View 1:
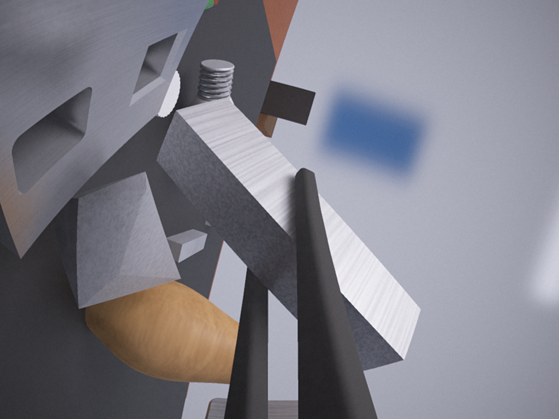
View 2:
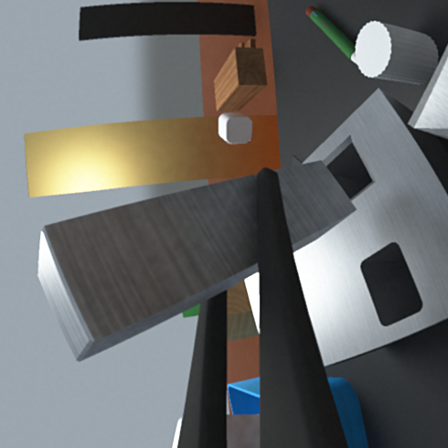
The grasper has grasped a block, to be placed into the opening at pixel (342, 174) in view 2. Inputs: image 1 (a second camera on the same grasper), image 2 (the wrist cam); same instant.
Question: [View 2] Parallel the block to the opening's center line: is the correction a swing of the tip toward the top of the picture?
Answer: No
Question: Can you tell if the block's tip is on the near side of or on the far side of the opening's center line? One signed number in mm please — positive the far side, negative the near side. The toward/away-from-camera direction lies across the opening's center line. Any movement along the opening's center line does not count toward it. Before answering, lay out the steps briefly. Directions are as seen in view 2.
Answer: View 2: tip at [319, 201], opening at [342, 174]
View 1: tip at [190, 127], opening at [158, 65]
Let g be the gap along the axis, d the offset away from view 2's camera, and s the offset downward in view 2
s ≈ 11.0 mm
In view 2 it looks 4.7 mm out along the axis: 0.65 g + 0.76 d - 0.05 s = 4.7
In view 1 it looks 17.2 mm out along the axis: 0.94 g + 0.07 d - 0.34 s = 17.2
Solving: g = 23.2 mm, d = -13.0 mm
So: -13.0
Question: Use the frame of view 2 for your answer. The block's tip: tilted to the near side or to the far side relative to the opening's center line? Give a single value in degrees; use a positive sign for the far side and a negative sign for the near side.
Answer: 16
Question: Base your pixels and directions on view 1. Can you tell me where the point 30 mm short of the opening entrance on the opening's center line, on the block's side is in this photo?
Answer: [232, 111]
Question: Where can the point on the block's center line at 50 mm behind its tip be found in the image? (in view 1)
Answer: [311, 260]
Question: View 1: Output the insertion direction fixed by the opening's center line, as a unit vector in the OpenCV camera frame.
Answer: [-0.82, -0.52, -0.22]
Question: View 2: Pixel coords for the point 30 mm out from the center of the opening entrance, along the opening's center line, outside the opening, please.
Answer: [287, 159]
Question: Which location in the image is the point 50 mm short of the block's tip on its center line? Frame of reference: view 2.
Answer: [203, 247]
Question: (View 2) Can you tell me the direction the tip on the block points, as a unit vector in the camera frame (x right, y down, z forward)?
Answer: [0.68, -0.23, 0.70]
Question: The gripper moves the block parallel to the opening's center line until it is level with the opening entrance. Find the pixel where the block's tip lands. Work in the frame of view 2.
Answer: [360, 208]
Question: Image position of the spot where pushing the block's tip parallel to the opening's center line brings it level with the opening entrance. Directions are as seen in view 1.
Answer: [127, 87]
